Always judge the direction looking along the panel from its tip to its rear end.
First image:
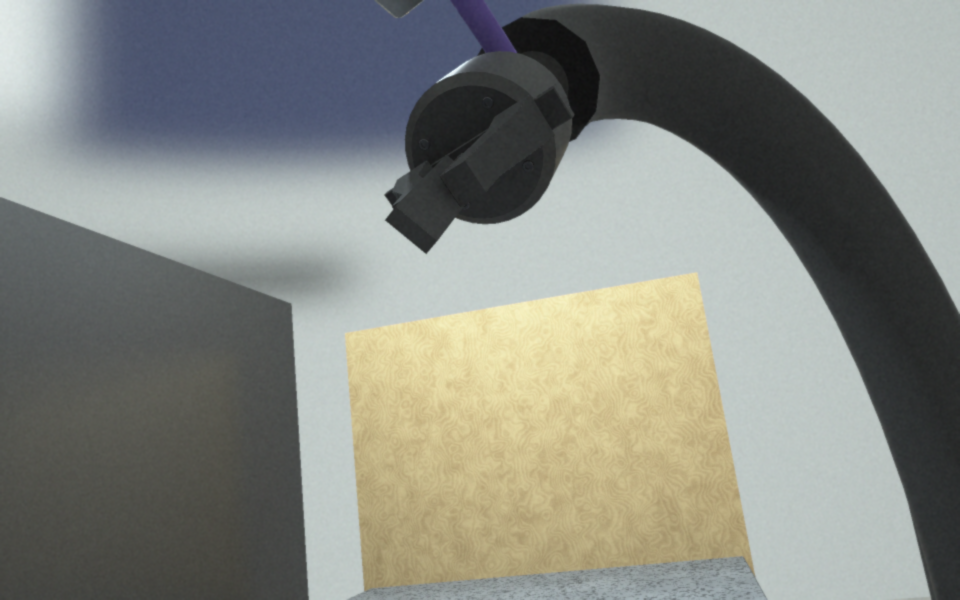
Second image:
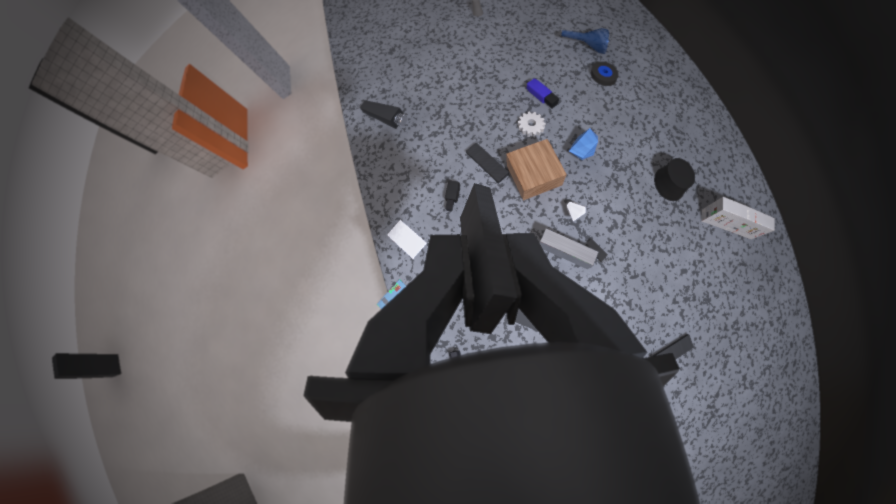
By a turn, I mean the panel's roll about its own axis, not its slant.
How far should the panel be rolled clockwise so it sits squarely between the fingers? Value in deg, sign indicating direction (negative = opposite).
18
